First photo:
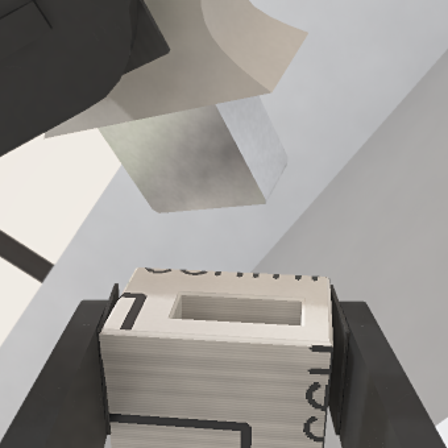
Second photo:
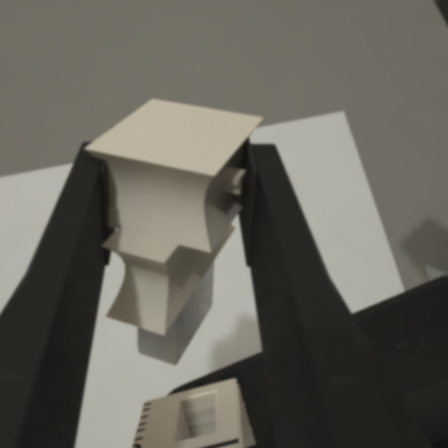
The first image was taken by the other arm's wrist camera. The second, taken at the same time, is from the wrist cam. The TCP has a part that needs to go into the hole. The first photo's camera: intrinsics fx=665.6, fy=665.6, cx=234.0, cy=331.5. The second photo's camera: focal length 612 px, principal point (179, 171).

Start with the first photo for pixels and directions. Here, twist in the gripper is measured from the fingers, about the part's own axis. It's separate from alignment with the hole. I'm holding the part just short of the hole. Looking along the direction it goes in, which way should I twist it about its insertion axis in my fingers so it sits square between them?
Counterclockwise
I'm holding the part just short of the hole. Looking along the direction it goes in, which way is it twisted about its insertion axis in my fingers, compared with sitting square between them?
Clockwise
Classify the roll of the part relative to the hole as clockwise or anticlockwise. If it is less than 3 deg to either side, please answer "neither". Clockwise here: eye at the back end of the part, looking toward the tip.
clockwise
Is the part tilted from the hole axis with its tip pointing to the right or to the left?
right
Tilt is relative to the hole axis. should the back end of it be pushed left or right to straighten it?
right
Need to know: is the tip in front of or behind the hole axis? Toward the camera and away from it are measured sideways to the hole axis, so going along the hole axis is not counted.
in front
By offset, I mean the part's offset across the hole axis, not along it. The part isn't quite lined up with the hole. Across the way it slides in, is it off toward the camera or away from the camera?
toward
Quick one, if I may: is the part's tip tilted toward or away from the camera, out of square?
Away
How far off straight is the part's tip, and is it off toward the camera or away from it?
15.6°, away from the camera
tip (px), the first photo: (220, 189)
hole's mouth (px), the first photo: (238, 307)
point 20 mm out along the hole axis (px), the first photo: (239, 194)
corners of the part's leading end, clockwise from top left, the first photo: (182, 177), (287, 164), (265, 203), (158, 213)
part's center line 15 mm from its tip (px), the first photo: (172, 106)
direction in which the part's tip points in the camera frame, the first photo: [0.43, 0.63, 0.64]
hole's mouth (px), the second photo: (195, 414)
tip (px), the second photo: (177, 330)
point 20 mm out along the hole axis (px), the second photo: (172, 332)
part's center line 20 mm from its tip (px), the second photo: (177, 258)
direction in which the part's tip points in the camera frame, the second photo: [-0.01, 0.89, 0.46]
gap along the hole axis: 2.11 cm
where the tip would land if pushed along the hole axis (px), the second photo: (202, 417)
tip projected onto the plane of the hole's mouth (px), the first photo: (221, 311)
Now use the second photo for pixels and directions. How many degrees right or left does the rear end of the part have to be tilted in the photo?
12.7° left.
